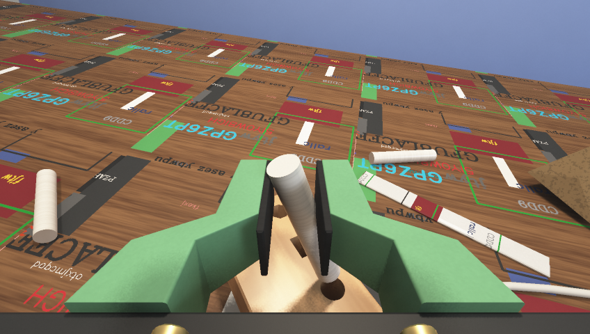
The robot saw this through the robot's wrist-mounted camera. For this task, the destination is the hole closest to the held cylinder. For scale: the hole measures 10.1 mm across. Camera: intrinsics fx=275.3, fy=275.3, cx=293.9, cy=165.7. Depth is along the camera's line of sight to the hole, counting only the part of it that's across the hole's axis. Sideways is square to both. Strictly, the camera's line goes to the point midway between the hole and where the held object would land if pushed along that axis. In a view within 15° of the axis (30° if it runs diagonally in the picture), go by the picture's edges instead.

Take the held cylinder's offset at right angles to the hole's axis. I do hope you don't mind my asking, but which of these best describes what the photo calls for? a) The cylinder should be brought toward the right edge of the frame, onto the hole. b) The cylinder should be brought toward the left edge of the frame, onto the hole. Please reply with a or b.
a
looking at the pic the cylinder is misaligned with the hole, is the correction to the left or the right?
to the right
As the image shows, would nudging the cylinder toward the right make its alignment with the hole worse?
No
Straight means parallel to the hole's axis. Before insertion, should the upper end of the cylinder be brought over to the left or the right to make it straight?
right
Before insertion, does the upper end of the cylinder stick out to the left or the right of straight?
left
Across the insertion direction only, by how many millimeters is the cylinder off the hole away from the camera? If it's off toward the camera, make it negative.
+1.4 mm
